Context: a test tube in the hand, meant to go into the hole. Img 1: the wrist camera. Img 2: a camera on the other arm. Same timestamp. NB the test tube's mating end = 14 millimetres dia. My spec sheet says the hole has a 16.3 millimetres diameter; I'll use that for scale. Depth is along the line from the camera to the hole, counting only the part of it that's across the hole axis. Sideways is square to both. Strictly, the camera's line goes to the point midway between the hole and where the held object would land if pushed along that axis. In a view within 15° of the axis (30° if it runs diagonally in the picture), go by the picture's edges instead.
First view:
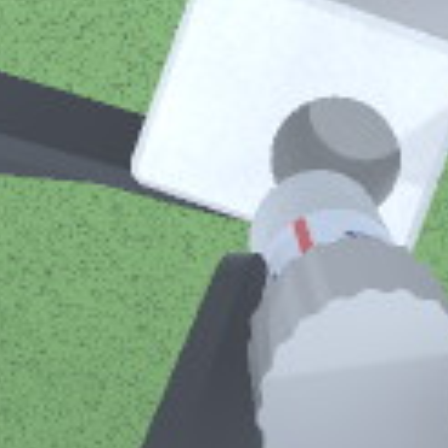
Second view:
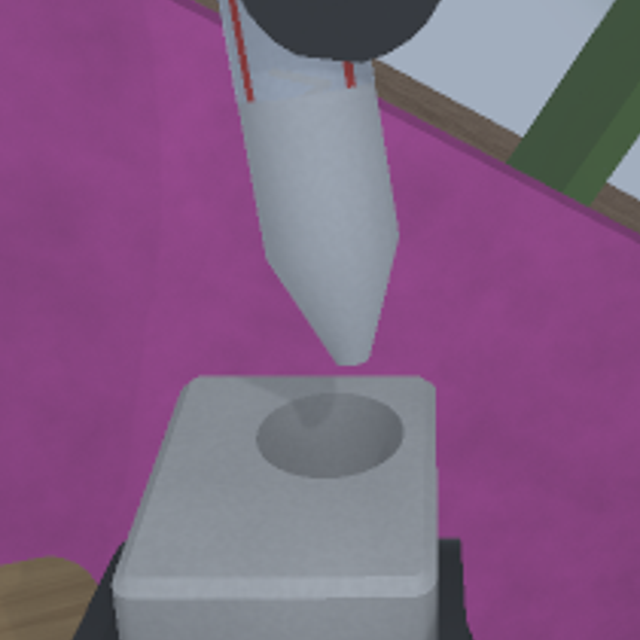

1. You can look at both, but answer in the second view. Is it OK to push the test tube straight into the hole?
No. Tilt the test tube's tail end 7° right and 14° towards the camera, pivoting on its tip. Move the test tube 3 mm left and 1 mm away from the camera. Then push it straight in.
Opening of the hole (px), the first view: (335, 159)
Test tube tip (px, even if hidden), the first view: (304, 203)
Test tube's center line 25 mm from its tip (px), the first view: (327, 267)
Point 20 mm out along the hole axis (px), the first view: (306, 213)
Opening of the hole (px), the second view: (330, 433)
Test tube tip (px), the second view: (352, 360)
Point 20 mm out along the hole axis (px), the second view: (323, 272)
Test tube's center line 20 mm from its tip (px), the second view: (321, 177)
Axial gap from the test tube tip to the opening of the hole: 10 mm
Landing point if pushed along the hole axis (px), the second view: (355, 439)
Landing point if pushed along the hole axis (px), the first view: (319, 177)
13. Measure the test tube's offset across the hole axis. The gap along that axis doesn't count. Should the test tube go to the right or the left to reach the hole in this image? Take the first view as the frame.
The right
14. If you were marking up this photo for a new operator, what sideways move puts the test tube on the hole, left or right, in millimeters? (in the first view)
Right, 1 mm
